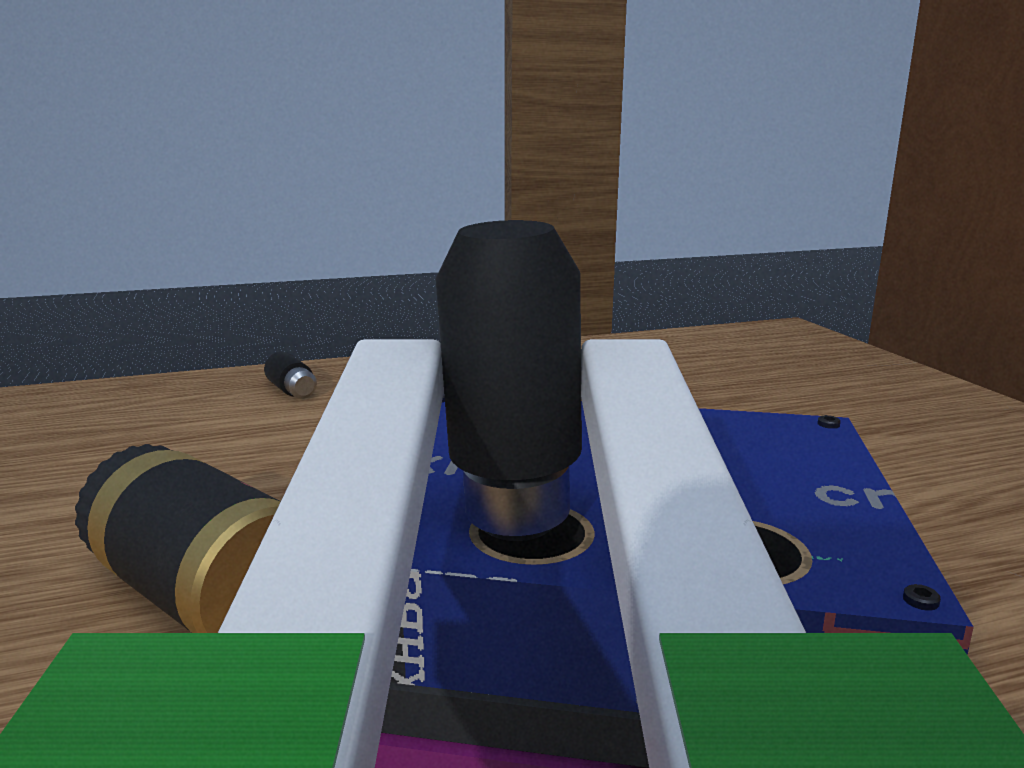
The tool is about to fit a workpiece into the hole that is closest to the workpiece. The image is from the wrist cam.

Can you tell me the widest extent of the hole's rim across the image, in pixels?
107 px
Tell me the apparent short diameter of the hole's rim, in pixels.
53 px
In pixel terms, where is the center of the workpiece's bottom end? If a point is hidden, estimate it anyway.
x=518, y=521
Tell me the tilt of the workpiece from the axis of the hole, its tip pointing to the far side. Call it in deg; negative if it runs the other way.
3
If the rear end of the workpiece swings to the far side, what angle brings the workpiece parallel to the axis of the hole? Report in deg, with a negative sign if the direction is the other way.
3
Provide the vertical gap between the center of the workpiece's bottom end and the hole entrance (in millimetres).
1.4 mm
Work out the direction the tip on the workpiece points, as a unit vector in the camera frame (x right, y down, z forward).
[0.04, 0.93, 0.37]
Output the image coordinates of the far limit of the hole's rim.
x=531, y=506
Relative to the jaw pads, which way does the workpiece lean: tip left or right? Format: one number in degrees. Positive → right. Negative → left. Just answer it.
2
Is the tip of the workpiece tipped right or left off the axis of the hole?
Right
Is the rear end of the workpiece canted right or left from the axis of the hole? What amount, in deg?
Left, 3 degrees
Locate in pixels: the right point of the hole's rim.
x=585, y=531
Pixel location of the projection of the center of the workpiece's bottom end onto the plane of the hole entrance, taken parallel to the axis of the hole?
x=518, y=528
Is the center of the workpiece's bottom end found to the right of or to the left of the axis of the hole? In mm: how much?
Left, 2.3 mm
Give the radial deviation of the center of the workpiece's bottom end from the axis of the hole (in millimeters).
2.5 mm
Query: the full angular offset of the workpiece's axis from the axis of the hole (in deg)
4 degrees
